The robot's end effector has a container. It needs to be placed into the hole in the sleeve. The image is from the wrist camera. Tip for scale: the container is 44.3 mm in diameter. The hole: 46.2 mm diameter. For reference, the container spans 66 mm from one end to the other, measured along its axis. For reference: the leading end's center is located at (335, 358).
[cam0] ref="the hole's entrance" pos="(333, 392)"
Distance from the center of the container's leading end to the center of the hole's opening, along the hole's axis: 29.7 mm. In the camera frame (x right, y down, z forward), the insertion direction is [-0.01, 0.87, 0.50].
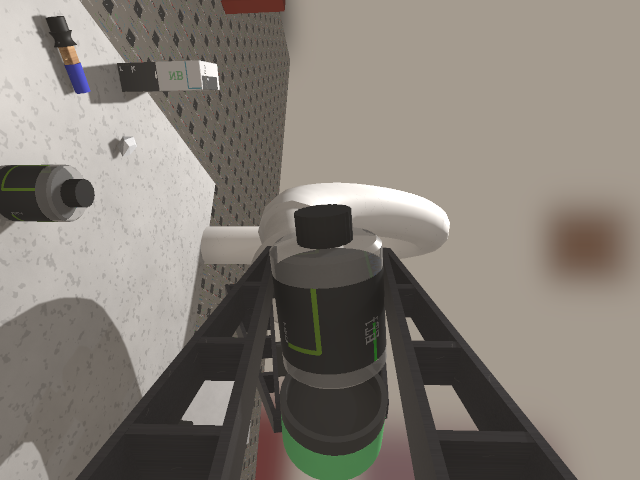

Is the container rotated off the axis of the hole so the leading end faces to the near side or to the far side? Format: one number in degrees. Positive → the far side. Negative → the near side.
-13

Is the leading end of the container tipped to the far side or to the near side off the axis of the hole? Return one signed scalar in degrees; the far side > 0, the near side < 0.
-13

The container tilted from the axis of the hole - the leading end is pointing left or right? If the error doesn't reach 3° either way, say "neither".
Right

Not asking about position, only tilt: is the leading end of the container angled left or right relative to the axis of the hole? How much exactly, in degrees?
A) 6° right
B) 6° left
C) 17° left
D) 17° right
A

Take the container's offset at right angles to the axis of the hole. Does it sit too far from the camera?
No.

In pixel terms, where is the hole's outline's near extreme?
(331, 436)

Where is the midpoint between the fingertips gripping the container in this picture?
(328, 258)

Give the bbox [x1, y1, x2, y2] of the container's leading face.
[288, 334, 382, 389]

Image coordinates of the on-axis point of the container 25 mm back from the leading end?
(330, 306)

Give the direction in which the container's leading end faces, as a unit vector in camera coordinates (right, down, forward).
[0.09, 0.95, 0.29]

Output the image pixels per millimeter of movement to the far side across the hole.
1.7

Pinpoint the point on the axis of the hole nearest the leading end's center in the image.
(335, 347)

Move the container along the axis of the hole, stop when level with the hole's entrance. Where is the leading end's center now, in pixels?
(333, 403)
